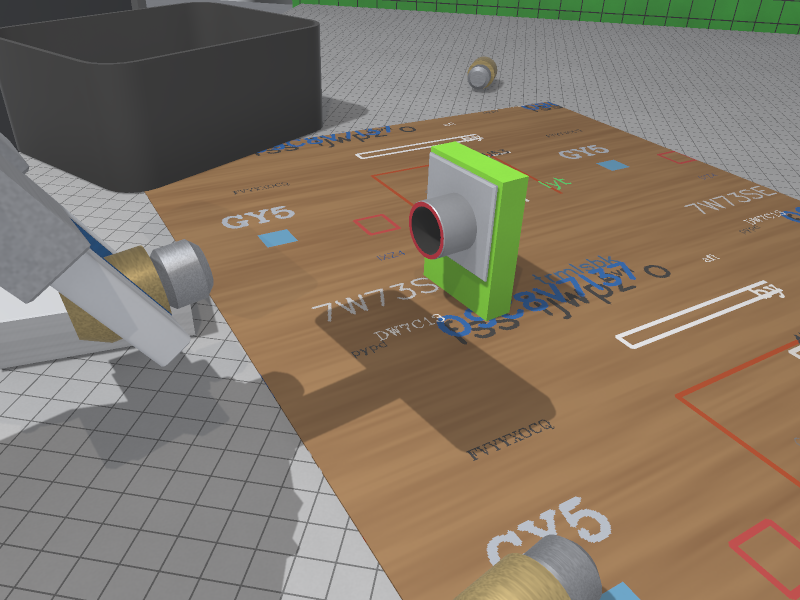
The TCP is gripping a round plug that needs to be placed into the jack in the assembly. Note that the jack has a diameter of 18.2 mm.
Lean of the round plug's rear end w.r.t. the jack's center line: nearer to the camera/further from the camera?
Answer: Further
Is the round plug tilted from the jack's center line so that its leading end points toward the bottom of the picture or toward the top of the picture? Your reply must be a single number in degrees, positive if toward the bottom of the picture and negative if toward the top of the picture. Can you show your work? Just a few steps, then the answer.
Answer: Leading end at [204, 265]
30 mm back along its center line: [96, 304]
If it were straight, that would be at [93, 294]
The difference has a component of 10.4 px toward the bottom of the picture
At about 3.84 px/mm, that's 10.4 / 3.84 = 2.7 mm
Its rear end leans asin(2.7 / 30) = 5° that way, so its leading end points toward the top of the picture
=> -5
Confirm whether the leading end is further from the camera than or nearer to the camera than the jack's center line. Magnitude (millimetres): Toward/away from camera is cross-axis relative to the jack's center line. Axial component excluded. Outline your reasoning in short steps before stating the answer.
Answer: Leading end at [204, 265], jack at [425, 230]
Gap along the axis ≈ 84.8 mm
Pushed straight in, it lands at [443, 203]
Its miss has a component of 23.7 px nearer to the camera
Scale that way ≈ 1.58 px/mm
Offset = 23.7 / 1.58 = 15.0 mm
=> Nearer, 15.0 mm
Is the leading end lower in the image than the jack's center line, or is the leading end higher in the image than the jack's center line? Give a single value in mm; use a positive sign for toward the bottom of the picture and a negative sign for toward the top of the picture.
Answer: -7.8
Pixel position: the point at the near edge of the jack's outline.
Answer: [439, 227]
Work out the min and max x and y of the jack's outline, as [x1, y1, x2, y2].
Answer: [411, 206, 440, 254]
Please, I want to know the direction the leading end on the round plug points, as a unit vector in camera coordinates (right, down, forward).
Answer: [0.83, -0.37, 0.42]
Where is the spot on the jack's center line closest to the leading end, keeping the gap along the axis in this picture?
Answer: [199, 294]
